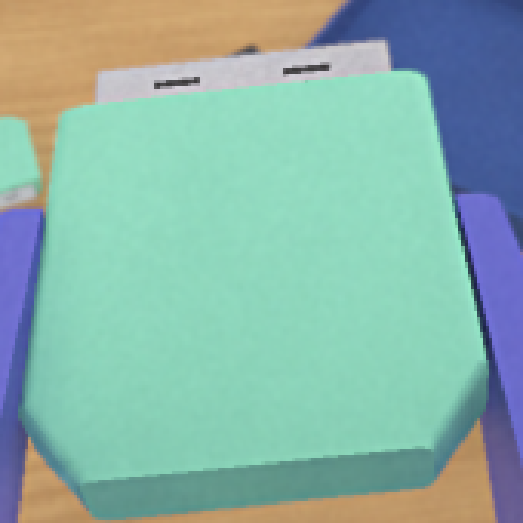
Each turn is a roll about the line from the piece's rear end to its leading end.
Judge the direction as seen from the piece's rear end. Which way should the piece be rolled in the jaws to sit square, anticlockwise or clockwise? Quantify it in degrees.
Clockwise, 5.8 degrees
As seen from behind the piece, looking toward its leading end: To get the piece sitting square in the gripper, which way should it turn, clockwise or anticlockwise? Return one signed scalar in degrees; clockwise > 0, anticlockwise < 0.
5.8
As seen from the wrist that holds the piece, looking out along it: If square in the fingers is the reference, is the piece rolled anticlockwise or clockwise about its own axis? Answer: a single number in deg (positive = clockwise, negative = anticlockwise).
-5.8
